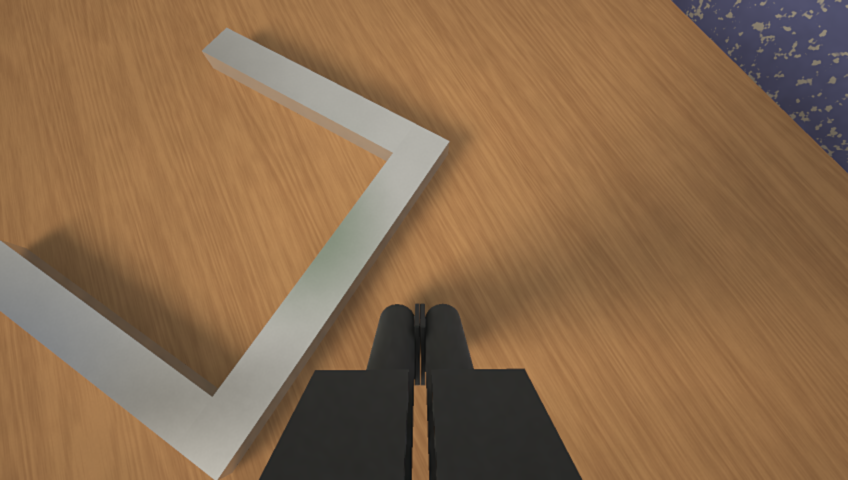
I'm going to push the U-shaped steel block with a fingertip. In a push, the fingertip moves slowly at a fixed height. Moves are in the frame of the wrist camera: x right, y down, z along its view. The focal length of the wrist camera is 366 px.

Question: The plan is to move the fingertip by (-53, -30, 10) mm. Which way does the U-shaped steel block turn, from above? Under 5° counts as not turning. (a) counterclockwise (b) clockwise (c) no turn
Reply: c

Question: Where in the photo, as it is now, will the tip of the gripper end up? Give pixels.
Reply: (294, 252)

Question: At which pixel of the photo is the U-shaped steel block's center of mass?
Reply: (260, 228)

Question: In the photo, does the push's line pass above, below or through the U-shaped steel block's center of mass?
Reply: Through it
